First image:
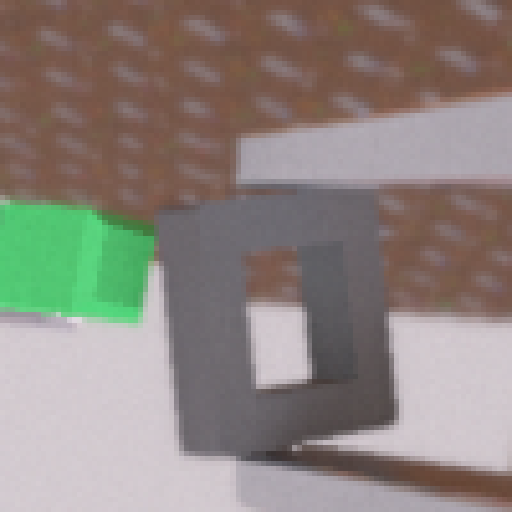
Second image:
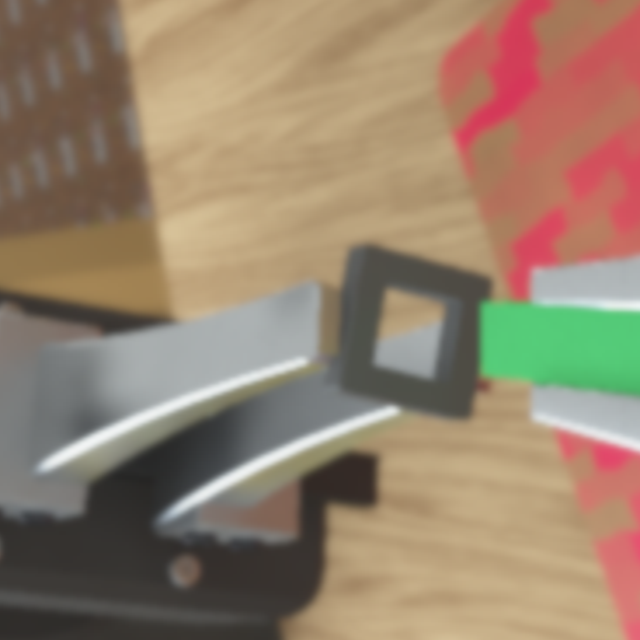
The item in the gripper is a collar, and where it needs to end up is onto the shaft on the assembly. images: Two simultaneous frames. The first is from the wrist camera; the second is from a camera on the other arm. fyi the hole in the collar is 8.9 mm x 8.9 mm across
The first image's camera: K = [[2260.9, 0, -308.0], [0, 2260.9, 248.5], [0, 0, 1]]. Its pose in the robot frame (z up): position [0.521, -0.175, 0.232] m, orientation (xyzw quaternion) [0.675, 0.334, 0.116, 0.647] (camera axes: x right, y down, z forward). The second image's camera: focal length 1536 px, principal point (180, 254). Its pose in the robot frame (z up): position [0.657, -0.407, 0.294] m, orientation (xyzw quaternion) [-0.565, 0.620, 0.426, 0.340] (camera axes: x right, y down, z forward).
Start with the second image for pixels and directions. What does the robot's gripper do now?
Tilt the collar's tail end 6° up in the image and 6° towards the camera, pivoting on its leading end. Twist it 14° clockwise, as seen from its tail end. Shift the collar 2.5 mm away from the camera. Then slide it straight on.

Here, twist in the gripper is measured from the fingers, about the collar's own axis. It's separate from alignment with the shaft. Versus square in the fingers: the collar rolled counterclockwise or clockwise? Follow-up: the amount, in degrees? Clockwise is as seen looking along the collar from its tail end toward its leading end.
4° counterclockwise

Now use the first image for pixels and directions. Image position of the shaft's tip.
(125, 268)

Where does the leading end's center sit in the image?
(254, 318)

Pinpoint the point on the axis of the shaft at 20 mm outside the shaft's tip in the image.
(368, 290)

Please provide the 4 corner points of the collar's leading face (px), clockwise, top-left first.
(150, 206), (327, 187), (353, 425), (176, 458)

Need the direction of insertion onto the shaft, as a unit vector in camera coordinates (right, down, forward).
[-0.60, -0.06, 0.80]

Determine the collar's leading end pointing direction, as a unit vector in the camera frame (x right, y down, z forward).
[-0.52, 0.06, 0.85]

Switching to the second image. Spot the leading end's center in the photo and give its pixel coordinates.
(418, 332)

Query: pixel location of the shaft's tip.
(505, 337)

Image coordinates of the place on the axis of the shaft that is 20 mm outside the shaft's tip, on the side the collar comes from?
(396, 328)

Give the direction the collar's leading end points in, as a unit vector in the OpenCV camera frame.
[0.32, -0.12, -0.94]

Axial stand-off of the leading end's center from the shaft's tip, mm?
11.6 mm

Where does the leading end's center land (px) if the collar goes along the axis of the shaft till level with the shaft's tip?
(484, 337)

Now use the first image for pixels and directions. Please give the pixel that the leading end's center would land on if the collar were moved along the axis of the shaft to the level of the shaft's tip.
(119, 304)

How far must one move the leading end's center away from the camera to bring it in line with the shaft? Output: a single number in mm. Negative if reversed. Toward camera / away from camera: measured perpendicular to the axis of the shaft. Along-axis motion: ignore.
0.2

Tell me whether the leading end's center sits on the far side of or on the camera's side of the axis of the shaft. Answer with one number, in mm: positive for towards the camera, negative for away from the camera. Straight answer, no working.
0.2
